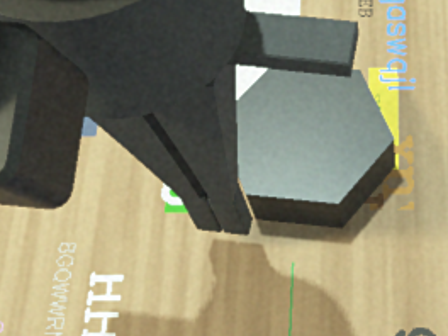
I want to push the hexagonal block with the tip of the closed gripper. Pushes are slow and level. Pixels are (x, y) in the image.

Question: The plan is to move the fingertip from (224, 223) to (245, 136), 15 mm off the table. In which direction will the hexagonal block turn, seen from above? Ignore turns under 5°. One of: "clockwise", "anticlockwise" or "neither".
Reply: clockwise
